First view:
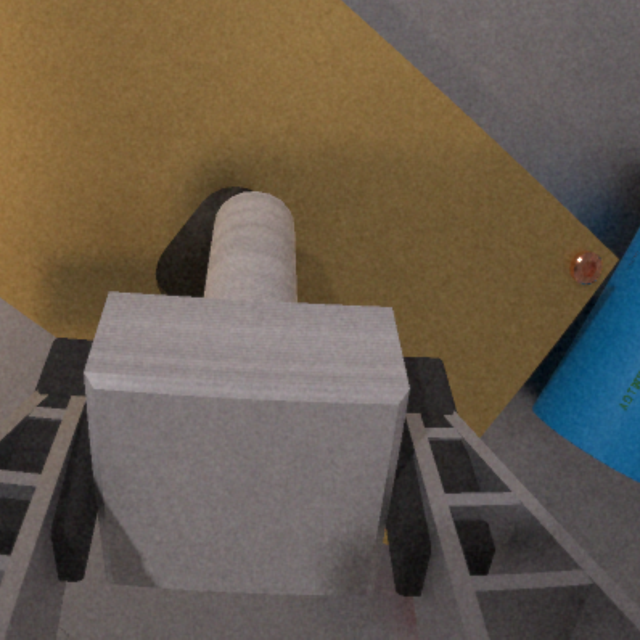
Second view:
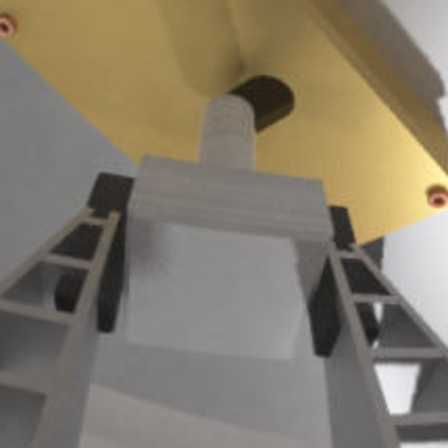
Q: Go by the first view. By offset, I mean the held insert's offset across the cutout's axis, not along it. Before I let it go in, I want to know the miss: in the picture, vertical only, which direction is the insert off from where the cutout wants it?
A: Up
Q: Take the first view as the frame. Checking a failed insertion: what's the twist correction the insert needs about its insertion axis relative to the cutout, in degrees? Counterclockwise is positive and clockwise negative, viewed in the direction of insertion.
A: -38°
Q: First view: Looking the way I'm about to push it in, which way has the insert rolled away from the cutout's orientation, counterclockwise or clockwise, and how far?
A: Counterclockwise, 38°.
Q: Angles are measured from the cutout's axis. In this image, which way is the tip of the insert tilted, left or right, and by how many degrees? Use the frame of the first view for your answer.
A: Right, 12 degrees
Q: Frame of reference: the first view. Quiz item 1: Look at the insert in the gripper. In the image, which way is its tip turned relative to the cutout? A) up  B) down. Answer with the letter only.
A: A
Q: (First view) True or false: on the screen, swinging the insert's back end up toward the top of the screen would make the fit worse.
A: False
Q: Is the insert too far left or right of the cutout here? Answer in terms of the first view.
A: right
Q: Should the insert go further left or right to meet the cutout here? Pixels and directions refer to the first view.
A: left
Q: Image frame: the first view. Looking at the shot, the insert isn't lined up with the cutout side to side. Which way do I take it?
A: Left
